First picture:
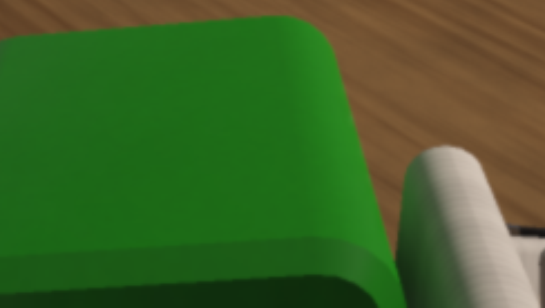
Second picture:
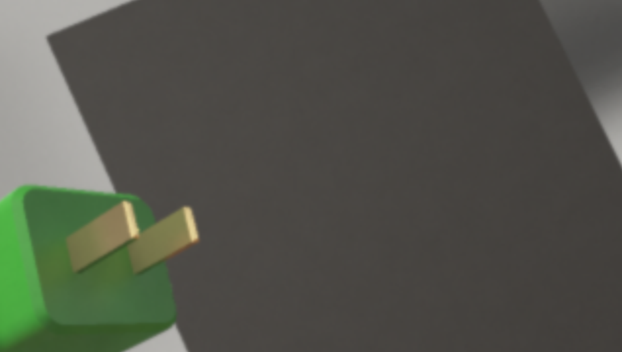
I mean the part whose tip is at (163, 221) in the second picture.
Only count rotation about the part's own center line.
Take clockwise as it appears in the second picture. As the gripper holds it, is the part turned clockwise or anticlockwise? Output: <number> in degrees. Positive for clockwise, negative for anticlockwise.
9
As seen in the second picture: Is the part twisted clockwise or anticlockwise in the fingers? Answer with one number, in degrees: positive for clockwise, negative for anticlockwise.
9
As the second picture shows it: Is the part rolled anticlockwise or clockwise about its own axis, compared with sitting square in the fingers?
clockwise
